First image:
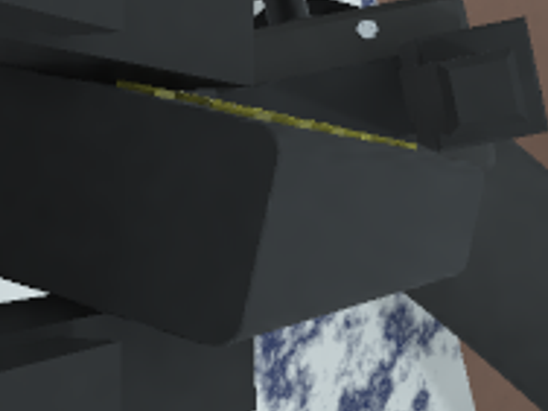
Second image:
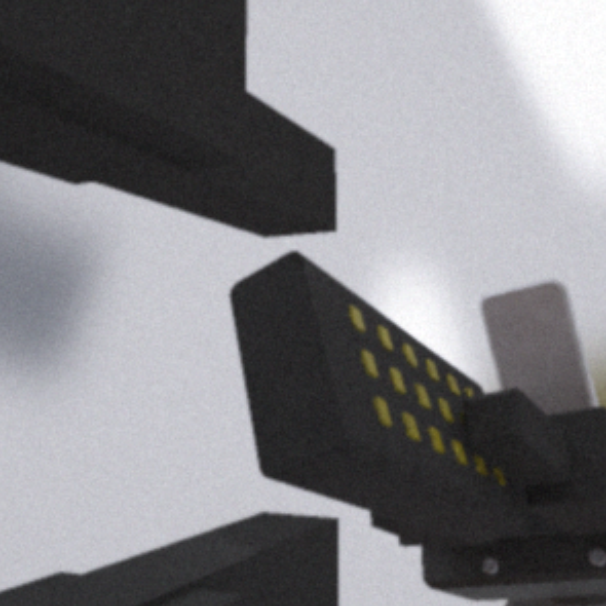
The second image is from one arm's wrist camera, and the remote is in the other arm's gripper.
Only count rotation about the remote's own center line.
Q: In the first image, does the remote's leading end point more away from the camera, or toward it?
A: Away
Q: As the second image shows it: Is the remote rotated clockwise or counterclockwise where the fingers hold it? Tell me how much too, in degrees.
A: 13° counterclockwise
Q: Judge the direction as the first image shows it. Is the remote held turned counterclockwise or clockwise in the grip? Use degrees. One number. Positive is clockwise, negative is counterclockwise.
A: 13
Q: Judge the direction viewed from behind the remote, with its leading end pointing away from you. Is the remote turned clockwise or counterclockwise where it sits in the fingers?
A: Clockwise
